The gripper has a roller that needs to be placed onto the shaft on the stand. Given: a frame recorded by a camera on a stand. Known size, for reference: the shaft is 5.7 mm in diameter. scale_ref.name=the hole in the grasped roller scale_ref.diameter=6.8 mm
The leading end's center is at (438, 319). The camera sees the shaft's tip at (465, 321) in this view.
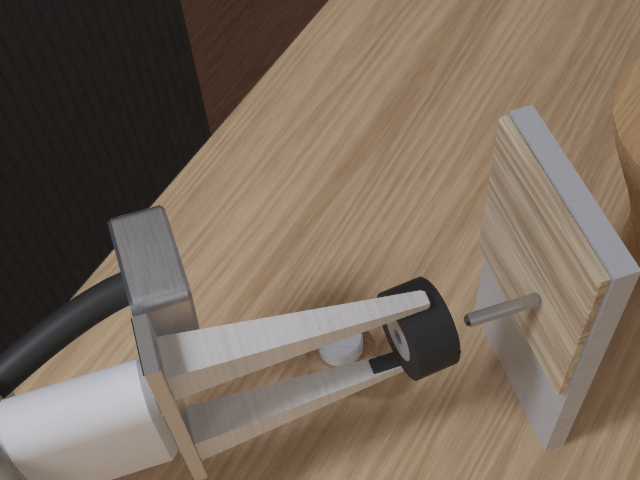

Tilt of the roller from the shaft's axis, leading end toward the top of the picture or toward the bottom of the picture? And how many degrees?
5.3° up
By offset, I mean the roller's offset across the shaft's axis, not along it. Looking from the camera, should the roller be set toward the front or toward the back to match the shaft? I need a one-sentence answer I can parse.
It should be set toward the front.
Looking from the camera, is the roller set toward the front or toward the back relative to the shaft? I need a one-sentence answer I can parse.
It is set toward the back.
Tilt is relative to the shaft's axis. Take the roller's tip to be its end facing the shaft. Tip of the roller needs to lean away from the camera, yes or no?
No
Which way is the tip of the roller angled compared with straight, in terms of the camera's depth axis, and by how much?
Away from the camera, 2.9°
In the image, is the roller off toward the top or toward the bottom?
Top
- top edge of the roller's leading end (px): (420, 276)
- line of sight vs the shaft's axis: 74.7°
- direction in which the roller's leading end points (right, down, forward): [0.91, -0.35, 0.20]
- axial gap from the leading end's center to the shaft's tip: 9.3 mm
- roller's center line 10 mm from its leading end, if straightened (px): (415, 326)
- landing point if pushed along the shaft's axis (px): (460, 312)
